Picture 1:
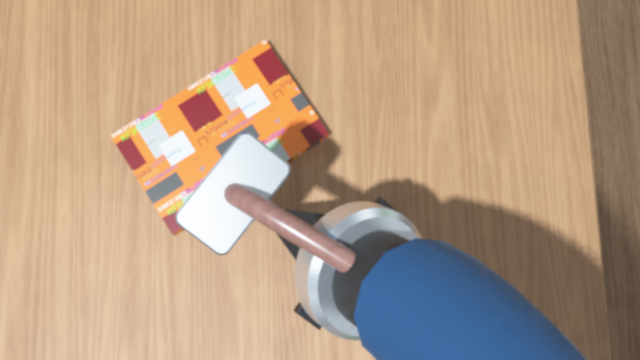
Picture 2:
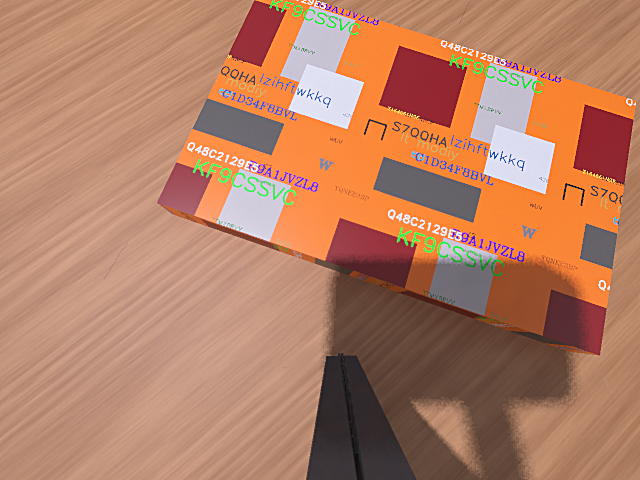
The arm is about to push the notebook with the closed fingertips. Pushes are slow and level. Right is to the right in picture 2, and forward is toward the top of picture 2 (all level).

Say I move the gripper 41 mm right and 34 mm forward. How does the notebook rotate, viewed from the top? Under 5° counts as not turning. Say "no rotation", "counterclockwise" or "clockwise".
counterclockwise
